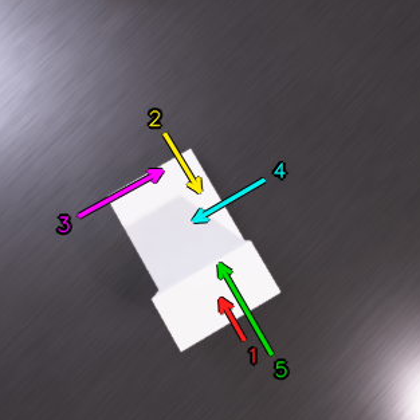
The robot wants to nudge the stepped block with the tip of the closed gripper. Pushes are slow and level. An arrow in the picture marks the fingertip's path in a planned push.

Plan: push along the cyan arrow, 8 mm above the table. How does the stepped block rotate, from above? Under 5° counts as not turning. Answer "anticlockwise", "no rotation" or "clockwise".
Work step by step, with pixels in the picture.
The push goes from [263, 180] to [194, 220].
In the picture, it goes mostly left.
The center of mass is at [200, 263].
The push's line passes above the center of mass.
Pushing left, above the center of mass, turns it counterclockwise.
Answer: anticlockwise
